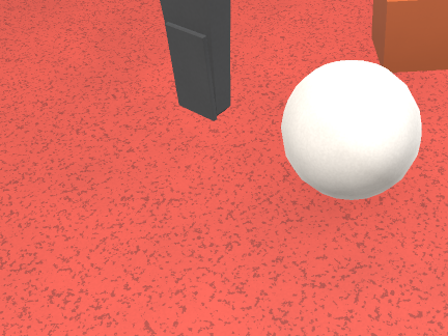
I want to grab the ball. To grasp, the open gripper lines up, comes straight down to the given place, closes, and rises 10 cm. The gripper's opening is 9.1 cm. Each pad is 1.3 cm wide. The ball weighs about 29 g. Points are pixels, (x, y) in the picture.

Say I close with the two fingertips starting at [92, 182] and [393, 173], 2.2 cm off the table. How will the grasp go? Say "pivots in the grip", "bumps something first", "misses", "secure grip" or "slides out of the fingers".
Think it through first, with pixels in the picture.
Way in: a finger hits the ball at [393, 128].
Answer: bumps something first
